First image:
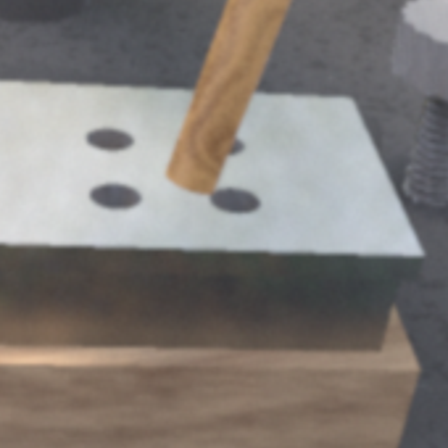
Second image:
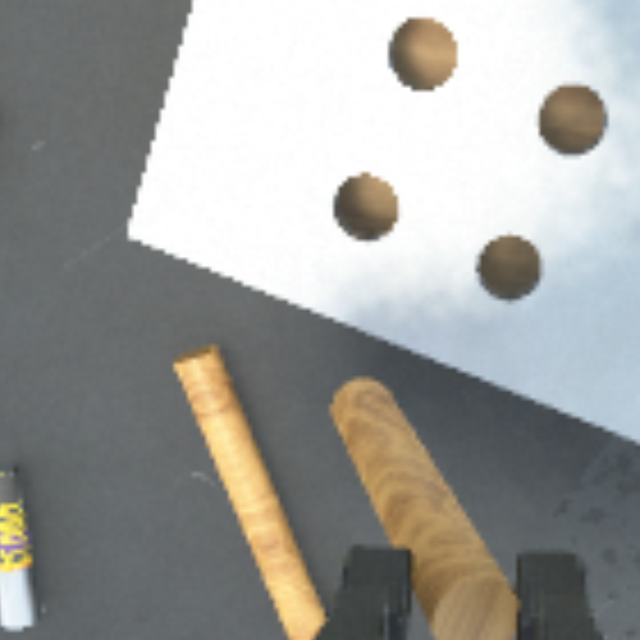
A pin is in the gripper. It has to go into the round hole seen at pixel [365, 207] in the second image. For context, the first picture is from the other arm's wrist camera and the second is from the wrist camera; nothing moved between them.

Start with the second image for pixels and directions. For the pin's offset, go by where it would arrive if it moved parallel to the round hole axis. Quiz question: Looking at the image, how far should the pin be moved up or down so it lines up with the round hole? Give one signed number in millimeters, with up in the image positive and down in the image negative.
+32.2 mm

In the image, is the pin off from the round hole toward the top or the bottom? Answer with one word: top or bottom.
bottom

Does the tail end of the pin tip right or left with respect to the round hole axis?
right

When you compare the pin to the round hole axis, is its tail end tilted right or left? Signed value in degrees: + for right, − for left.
16
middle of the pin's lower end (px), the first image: (189,181)
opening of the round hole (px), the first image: (115,196)
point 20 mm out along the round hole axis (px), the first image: (120,117)
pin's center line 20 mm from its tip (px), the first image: (224,91)
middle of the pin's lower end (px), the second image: (362,408)
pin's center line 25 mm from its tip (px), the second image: (389,456)
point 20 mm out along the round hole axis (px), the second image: (352,226)
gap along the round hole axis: 20.8 mm
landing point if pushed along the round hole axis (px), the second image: (374,374)
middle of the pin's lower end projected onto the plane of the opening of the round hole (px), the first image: (180,266)
